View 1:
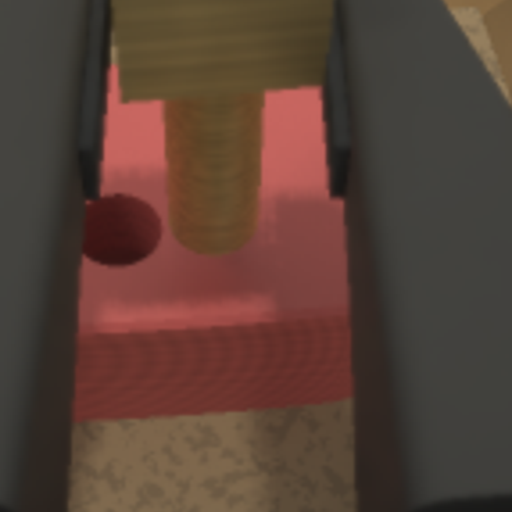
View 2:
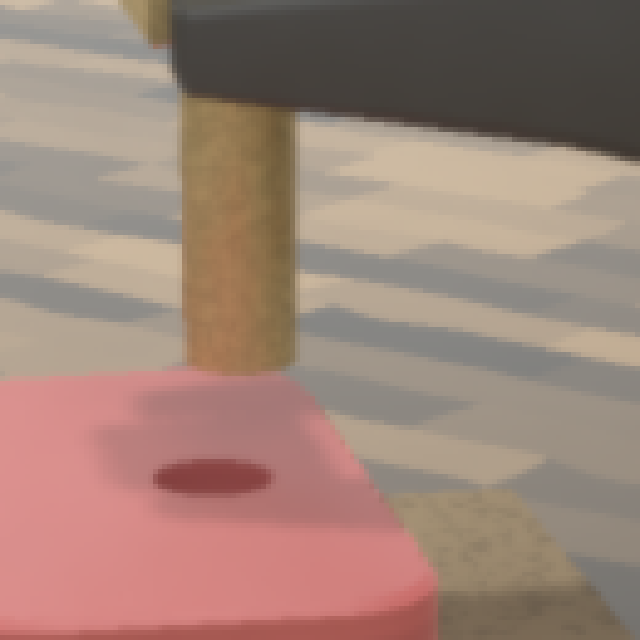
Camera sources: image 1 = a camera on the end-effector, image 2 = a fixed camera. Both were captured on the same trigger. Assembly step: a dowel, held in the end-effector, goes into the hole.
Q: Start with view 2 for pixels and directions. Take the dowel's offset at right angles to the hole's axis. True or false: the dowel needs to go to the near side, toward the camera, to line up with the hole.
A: True
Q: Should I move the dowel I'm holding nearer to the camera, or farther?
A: I should move it nearer.
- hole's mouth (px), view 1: (117, 229)
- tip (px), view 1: (213, 218)
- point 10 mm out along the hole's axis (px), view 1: (114, 181)
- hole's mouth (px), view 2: (212, 477)
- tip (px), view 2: (241, 358)
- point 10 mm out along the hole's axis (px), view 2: (211, 371)
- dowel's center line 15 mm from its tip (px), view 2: (239, 201)
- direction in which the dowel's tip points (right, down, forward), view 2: [0.07, 0.95, 0.32]
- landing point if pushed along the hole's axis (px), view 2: (241, 438)
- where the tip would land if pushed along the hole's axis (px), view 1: (211, 255)
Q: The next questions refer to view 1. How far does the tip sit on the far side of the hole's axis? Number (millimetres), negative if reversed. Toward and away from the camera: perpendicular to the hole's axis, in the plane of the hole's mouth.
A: -4
